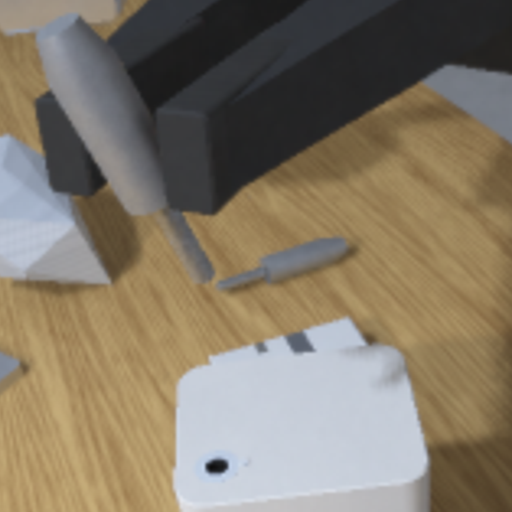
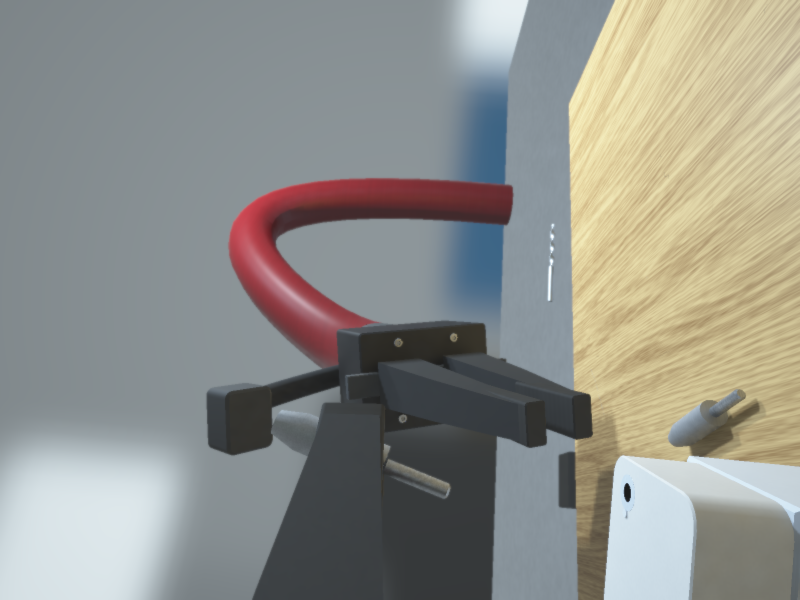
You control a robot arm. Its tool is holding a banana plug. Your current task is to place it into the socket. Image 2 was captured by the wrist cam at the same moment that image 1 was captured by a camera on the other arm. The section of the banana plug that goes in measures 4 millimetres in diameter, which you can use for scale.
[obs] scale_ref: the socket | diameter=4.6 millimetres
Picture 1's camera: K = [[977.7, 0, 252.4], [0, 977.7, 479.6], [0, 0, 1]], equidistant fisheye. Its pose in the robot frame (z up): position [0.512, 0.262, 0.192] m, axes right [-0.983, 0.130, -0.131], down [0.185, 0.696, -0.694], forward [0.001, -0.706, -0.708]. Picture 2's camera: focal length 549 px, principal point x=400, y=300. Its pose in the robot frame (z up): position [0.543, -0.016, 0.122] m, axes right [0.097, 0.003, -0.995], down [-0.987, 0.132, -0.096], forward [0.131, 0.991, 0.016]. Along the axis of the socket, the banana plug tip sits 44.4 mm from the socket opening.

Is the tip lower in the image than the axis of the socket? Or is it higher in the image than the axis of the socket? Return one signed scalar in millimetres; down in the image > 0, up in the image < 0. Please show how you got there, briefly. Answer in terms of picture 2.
Tip at x=448, y=492, socket at x=627, y=492
Gap along the axis ≈ 44.4 mm
Pushed straight in, it lands at x=621, y=509
Its miss has a component of 17.7 px down in the image
Scale that way ≈ 4.19 px/mm
Offset = 17.7 / 4.19 = 4.2 mm
=> 4.2
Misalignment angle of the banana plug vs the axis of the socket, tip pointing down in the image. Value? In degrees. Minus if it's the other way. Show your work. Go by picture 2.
Tip at x=448, y=492
30 mm back along its center line: x=341, y=448
If it were straight, that would be at x=332, y=480
The difference has a component of 33.0 px up in the image
At about 4.03 px/mm, that's 33.0 / 4.03 = 8.2 mm
Its rear end leans asin(8.2 / 30) = 16° that way, so its tip points down in the image
=> 16
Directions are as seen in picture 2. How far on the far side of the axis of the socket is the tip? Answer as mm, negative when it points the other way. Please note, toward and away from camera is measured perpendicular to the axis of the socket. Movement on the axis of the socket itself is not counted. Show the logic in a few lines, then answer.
Picture 2: tip at x=448, y=492, socket at x=627, y=492
Picture 1: tip at x=205, y=278, socket at x=216, y=466
Let g be the gap along the axis, d the offset away from picture 2's camera, and s the offset downward in picture 2
s ≈ 4.2 mm
In picture 2 it looks 42.5 mm out along the axis: 0.93 g + 0.38 d - 0.01 s = 42.5
In picture 1 it looks 29.7 mm out along the axis: 0.72 g - 0.69 d + 0.09 s = 29.7
Solving: g = 44.2 mm, d = 3.7 mm
=> 3.7
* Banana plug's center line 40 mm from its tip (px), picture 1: x=85, y=75
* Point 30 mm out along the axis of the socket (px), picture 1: x=189, y=343
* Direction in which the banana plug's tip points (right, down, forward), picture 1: [0.38, 0.58, 0.72]
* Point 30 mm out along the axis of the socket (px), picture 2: x=508, y=480
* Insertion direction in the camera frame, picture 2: [1.00, 0.10, -0.02]
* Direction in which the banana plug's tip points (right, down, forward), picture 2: [0.93, 0.35, -0.10]
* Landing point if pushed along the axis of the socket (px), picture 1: x=243, y=472
